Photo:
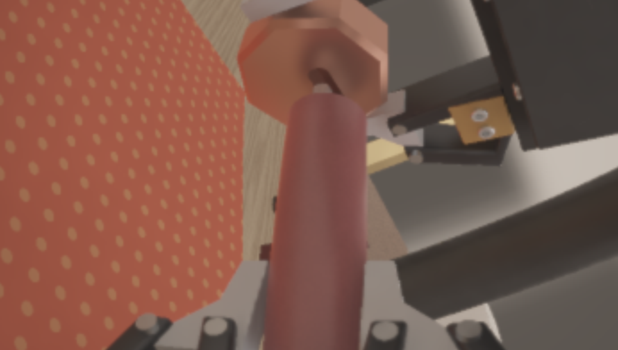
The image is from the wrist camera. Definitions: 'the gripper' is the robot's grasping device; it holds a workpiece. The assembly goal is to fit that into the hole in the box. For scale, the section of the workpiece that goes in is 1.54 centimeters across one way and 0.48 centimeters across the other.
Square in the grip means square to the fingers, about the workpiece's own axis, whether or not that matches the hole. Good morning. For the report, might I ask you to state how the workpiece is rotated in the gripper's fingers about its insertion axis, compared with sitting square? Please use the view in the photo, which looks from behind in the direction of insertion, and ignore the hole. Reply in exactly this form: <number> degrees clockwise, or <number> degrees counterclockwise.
16 degrees counterclockwise
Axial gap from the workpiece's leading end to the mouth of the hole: 3 mm

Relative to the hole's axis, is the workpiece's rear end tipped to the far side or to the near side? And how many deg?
2° to the far side
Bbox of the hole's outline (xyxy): [308, 68, 347, 109]

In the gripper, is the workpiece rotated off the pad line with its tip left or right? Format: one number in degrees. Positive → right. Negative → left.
-1
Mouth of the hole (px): (328, 89)
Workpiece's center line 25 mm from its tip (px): (324, 171)
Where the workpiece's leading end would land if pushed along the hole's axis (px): (330, 93)
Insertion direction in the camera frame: [-0.02, -0.76, 0.65]
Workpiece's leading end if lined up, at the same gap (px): (327, 97)
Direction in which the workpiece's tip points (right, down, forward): [-0.04, -0.78, 0.62]
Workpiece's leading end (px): (329, 101)

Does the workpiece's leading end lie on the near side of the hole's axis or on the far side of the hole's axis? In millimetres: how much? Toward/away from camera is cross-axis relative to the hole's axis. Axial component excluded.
1 mm to the far side

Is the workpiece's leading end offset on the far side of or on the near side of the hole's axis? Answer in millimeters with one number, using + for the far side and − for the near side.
1
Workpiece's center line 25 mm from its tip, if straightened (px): (321, 169)

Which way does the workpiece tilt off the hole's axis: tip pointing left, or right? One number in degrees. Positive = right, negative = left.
-1

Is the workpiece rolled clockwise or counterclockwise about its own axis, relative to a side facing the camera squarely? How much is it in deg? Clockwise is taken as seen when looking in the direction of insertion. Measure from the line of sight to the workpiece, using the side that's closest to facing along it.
27° counterclockwise
